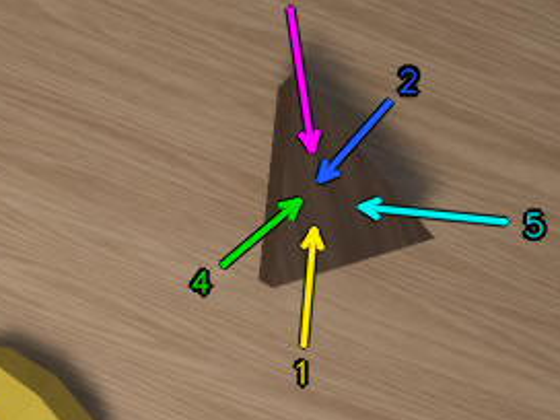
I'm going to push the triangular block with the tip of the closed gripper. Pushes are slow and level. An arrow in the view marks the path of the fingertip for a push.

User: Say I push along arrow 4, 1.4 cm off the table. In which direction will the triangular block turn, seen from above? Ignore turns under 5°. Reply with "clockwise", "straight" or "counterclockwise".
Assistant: straight
